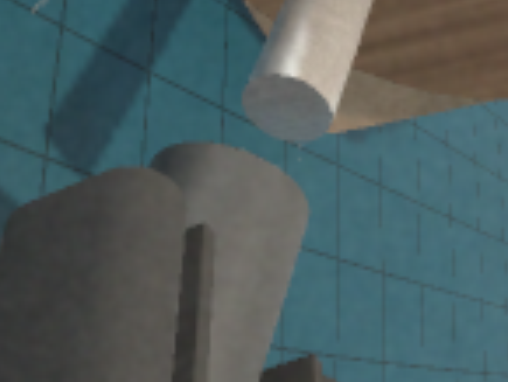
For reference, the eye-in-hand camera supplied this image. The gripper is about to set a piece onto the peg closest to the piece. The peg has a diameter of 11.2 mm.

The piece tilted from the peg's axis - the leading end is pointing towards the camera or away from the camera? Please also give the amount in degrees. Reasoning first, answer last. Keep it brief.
Leading end at x=228, y=193
10 mm back along its center line: x=201, y=265
If it were straight, that would be at x=199, y=260
The difference has a component of 3.6 px away from the camera
At about 4.79 px/mm, that's 3.6 / 4.79 = 0.8 mm
Its back end leans asin(0.8 / 10) = 5° that way, so its leading end points towards the camera
Answer: 5 degrees towards
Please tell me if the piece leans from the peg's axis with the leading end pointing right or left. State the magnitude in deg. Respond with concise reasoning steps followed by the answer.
Leading end at x=228, y=193
10 mm back along its center line: x=201, y=265
If it were straight, that would be at x=199, y=260
The difference has a component of 3.8 px right
At about 9.25 px/mm, that's 3.8 / 9.25 = 0.4 mm
Its back end leans asin(0.4 / 10) = 2° that way, so its leading end points left
Answer: 2 degrees left
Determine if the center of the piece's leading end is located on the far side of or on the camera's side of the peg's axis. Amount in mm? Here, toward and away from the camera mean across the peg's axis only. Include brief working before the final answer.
Leading end at x=228, y=193, peg at x=286, y=109
Gap along the axis ≈ 11.5 mm
Pushed straight on, it lands at x=257, y=124
Its miss has a component of 24.4 px away from the camera
Scale that way ≈ 5.47 px/mm
Offset = 24.4 / 5.47 = 4.5 mm
Answer: 4.5 mm to the far side
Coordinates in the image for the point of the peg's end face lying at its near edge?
x=299, y=79
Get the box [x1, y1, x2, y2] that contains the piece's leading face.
[149, 139, 309, 240]
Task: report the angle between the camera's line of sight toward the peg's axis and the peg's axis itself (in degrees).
48
